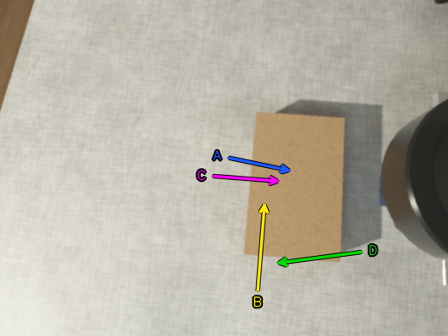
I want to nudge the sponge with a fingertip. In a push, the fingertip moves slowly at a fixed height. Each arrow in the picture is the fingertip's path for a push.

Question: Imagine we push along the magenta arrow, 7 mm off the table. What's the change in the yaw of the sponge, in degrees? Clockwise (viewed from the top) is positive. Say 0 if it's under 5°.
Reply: 0

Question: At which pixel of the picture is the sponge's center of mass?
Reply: (294, 184)

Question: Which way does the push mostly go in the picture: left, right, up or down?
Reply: right
